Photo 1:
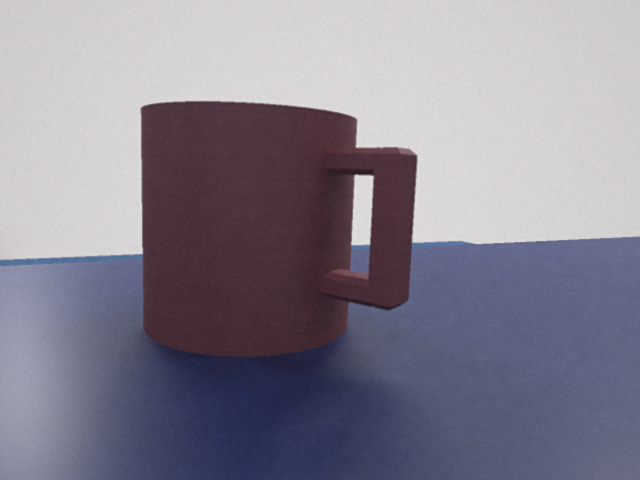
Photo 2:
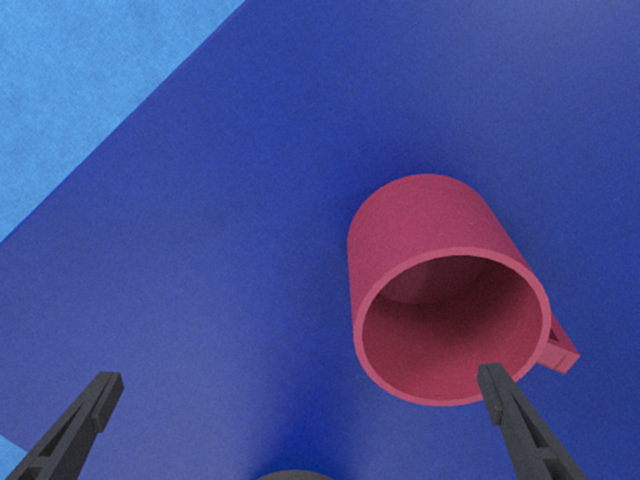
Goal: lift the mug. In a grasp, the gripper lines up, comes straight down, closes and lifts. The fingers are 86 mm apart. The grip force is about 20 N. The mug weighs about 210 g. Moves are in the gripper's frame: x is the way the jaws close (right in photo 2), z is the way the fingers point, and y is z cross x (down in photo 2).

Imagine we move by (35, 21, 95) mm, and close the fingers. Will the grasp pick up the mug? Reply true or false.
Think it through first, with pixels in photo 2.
Open fingertips: (293, 261) and (500, 255)
Their height above the table: 69 mm
Way in: a finger hits the mug at (511, 265).
Answer: false

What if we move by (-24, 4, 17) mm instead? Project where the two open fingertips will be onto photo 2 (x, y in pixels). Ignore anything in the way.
(62, 350) and (372, 343)

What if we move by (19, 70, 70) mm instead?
(259, 391) and (465, 387)

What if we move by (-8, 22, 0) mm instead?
(108, 443) and (437, 437)

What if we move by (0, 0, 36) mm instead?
(163, 298) and (447, 290)

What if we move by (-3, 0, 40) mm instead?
(157, 291) and (433, 283)
